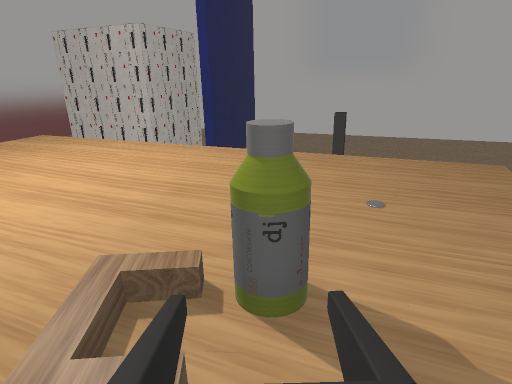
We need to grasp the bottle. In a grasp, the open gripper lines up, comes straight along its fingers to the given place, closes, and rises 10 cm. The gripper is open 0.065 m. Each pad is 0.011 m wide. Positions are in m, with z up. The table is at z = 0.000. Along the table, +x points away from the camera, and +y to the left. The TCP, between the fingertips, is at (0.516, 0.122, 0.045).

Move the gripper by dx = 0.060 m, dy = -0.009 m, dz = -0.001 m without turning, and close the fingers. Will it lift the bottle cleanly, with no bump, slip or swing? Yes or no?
Yes
